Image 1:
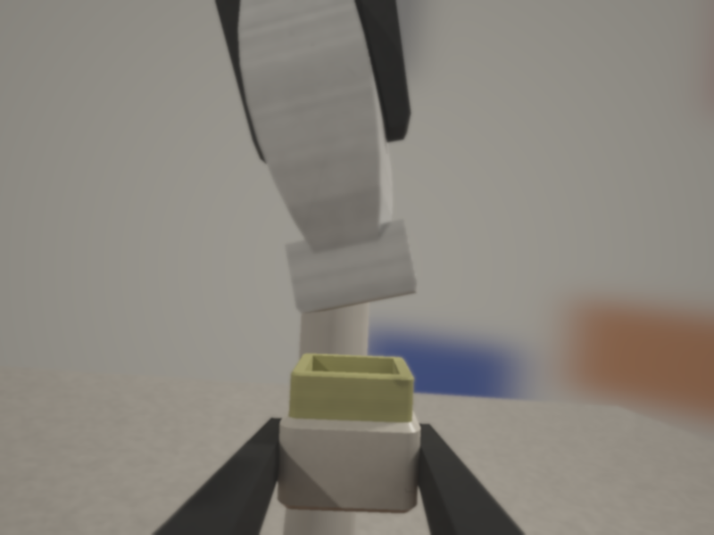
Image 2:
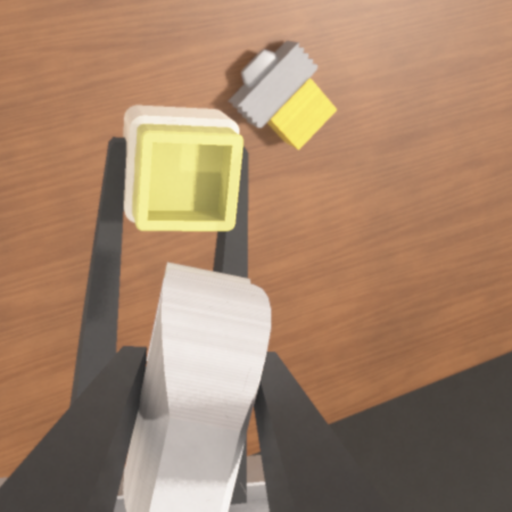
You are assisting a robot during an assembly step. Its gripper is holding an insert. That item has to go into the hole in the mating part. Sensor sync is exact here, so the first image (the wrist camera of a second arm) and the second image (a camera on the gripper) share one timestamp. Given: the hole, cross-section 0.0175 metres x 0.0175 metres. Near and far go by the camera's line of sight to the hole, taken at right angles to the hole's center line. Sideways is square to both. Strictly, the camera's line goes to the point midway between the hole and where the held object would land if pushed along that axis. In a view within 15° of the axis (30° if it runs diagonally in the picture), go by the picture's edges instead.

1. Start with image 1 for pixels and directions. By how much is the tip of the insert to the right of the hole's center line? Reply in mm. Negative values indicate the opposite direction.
+1.6
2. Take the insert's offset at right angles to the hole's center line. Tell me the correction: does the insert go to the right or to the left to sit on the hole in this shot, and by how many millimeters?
To the left, 1.6 millimeters
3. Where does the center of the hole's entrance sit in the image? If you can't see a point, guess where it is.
(352, 364)
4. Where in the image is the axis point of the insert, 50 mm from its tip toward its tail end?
(306, 2)
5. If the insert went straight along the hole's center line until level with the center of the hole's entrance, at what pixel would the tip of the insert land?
(360, 391)
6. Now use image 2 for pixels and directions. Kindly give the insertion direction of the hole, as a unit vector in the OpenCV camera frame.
[-0.23, -0.27, 0.94]
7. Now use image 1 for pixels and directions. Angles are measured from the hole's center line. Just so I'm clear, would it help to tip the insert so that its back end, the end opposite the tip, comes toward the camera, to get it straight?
Yes
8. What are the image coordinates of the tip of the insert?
(364, 302)
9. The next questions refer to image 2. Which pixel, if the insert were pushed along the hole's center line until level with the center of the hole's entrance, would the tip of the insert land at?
(187, 279)
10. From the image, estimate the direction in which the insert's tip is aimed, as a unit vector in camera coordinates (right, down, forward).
[-0.01, -0.18, 0.98]
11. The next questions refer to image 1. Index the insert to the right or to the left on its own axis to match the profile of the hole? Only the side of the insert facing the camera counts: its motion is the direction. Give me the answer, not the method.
Right
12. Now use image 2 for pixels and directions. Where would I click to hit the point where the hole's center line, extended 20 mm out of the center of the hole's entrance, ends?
(209, 213)
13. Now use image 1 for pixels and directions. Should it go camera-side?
No.
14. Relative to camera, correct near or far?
Far
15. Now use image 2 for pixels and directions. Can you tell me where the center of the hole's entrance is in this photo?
(189, 183)
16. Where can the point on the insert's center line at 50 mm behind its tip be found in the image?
(192, 458)
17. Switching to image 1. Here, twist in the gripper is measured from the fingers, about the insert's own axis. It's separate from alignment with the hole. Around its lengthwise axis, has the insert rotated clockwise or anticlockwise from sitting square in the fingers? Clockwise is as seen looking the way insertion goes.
Clockwise
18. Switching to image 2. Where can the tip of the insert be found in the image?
(200, 307)
